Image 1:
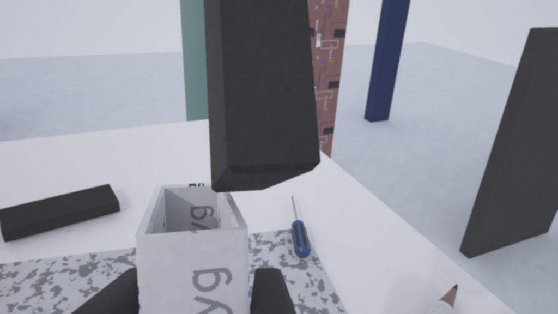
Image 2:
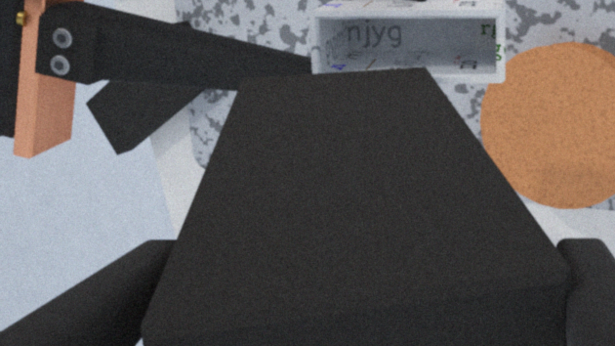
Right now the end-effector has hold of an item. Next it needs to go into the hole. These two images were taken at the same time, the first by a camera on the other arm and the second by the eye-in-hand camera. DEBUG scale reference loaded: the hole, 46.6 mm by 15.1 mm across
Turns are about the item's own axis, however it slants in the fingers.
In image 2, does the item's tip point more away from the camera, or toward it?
Away

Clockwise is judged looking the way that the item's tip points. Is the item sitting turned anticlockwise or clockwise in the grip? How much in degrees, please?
0°

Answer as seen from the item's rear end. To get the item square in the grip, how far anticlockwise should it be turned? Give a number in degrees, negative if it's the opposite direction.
0
